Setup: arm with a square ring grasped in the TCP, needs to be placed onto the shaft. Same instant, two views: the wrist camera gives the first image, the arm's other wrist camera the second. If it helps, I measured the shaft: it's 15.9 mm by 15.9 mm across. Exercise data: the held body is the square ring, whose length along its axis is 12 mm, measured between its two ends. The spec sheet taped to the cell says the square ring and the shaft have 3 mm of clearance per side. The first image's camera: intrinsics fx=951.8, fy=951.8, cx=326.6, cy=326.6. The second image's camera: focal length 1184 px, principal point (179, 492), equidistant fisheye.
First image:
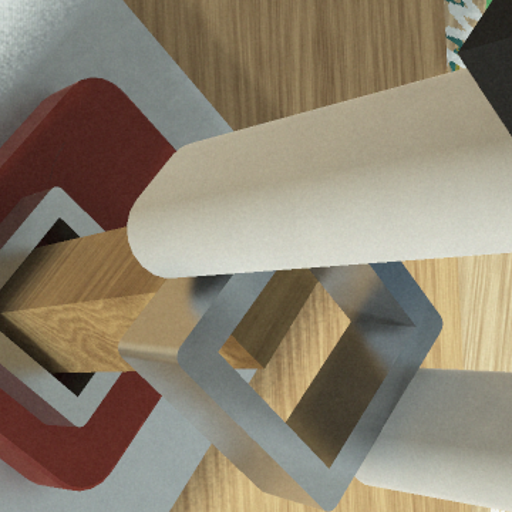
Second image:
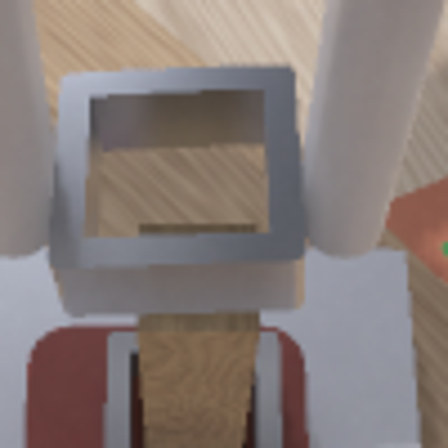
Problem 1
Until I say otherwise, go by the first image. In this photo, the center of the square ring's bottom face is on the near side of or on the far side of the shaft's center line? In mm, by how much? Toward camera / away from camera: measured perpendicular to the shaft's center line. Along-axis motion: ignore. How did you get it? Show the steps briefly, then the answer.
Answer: The first image: leading end at (262, 331), shaft at (256, 283)
The second image: leading end at (183, 214), shaft at (198, 276)
Let g be the gap along the axis, d the offset away from the first image's camera, and s the offset downward in the first image
s ≈ 6.2 mm
In the first image it looks -0.1 mm out along the axis: 0.62 g + 0.78 d - 0.03 s = -0.1
In the second image it looks 8.1 mm out along the axis: 0.45 g - 0.66 d + 0.61 s = 8.1
Solving: g = 4.5 mm, d = -3.5 mm
Answer: 3.5 mm to the near side
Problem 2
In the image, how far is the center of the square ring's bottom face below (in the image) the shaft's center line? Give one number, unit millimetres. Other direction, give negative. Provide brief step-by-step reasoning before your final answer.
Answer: Leading end at (262, 331), shaft at (256, 283)
Gap along the axis ≈ 4.5 mm
Pushed straight on, it lands at (240, 333)
Its miss has a component of 47.7 px toward the bottom of the picture
Scale that way ≈ 7.69 px/mm
Offset = 47.7 / 7.69 = 6.2 mm
Answer: 6.2
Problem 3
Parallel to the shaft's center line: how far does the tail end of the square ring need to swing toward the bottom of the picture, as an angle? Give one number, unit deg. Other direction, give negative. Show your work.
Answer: Leading end at (262, 331)
10 mm back along its center line: (315, 337)
If it were straight, that would be at (315, 328)
The difference has a component of 9.1 px toward the bottom of the picture
At about 8.49 px/mm, that's 9.1 / 8.49 = 1.1 mm
Its tail end leans asin(1.1 / 10) = 6° that way, so its leading end points toward the top of the picture
Answer: -6
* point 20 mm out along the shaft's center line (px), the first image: (363, 269)
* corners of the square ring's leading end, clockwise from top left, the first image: (257, 159), (380, 318), (266, 497), (111, 348)
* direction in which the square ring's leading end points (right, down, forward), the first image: [-0.68, -0.06, 0.73]
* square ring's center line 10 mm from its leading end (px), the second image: (177, 169)
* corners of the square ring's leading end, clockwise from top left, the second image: (74, 129), (293, 120), (304, 311), (63, 319)
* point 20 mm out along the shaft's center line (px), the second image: (200, 200)
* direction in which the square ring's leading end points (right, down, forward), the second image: [0.07, 0.35, 0.93]
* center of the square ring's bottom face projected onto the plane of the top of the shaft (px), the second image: (183, 230)
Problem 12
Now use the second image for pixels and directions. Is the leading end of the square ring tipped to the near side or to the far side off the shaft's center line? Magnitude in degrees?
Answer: 5° to the near side
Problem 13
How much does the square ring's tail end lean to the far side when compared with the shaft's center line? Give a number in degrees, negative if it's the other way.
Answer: 5
